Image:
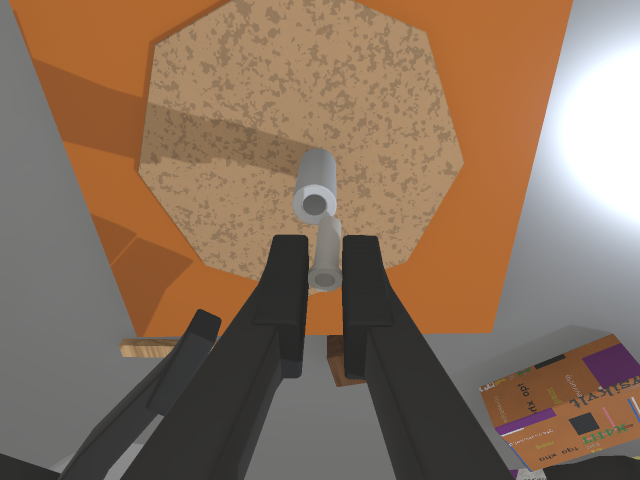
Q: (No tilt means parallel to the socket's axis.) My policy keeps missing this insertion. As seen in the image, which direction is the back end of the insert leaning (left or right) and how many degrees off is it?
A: Left, 3 degrees
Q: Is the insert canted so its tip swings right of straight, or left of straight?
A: Right
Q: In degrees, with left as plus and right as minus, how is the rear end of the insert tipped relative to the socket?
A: +3°
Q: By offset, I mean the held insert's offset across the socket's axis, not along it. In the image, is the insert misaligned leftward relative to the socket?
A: No
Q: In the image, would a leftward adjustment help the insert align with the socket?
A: Yes
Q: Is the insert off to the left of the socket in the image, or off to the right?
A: It's off to the right.
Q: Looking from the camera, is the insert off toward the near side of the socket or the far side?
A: Far side
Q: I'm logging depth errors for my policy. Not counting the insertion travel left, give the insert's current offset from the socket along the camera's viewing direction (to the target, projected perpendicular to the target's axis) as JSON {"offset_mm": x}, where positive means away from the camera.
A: {"offset_mm": 4.9}
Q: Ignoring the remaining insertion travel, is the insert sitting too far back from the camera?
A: Yes.
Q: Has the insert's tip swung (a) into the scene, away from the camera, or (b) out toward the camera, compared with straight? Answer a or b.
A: b
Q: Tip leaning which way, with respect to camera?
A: Toward the camera.
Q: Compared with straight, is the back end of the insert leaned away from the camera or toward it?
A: Away from the camera
